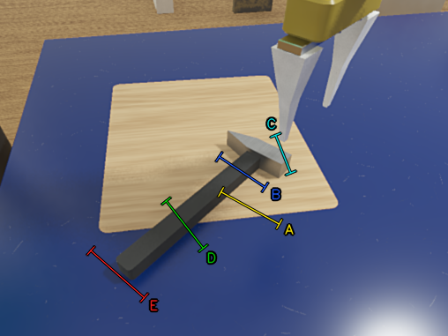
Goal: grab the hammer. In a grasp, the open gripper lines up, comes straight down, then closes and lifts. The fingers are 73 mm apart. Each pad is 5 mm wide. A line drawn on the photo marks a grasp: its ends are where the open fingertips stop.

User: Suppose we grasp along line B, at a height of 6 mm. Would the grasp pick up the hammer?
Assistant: Yes
